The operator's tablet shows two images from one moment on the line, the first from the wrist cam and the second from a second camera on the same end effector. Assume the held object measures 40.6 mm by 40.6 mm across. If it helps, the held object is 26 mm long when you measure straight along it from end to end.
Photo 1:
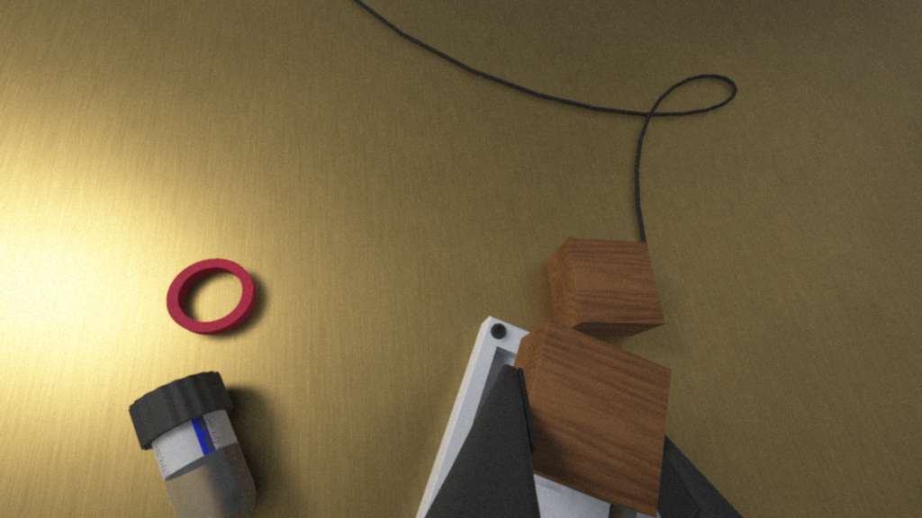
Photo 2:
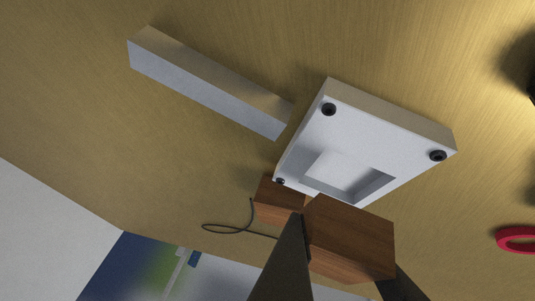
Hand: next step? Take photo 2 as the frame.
It's lined up and straight, so guide it straight in.
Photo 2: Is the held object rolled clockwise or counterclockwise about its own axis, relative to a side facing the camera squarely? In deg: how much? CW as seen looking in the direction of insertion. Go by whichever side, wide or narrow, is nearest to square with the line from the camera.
Clockwise, 26 degrees
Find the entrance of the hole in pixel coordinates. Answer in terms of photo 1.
(531,417)
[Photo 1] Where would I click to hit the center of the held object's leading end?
(560,414)
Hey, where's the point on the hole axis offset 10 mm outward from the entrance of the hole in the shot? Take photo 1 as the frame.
(540,416)
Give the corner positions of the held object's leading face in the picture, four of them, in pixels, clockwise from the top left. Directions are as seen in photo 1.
(521,338), (622,379), (603,501), (487,455)
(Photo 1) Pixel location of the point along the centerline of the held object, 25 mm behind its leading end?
(597,411)
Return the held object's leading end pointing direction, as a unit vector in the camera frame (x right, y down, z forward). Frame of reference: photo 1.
[-0.20, 0.39, 0.90]
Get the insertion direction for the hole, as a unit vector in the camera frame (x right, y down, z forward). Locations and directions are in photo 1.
[-0.19, 0.39, 0.90]
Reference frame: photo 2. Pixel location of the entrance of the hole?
(341,180)
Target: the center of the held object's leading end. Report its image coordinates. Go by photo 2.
(336,219)
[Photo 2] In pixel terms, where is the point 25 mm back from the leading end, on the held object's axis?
(331,264)
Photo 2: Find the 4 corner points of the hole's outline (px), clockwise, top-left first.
(326,148), (396,177), (353,205), (297,182)
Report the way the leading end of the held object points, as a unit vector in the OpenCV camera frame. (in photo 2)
[0.29, -0.75, 0.60]
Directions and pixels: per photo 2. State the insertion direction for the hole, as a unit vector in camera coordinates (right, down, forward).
[0.29, -0.75, 0.60]
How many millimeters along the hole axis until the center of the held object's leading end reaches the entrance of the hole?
27.4 mm
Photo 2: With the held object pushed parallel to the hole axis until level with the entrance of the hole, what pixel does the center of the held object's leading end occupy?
(341,180)
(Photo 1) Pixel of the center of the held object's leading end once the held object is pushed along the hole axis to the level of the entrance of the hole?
(531,417)
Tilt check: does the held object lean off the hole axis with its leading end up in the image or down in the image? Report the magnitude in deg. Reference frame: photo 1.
0 degrees
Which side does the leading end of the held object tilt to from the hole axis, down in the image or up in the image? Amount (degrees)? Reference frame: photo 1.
0 degrees
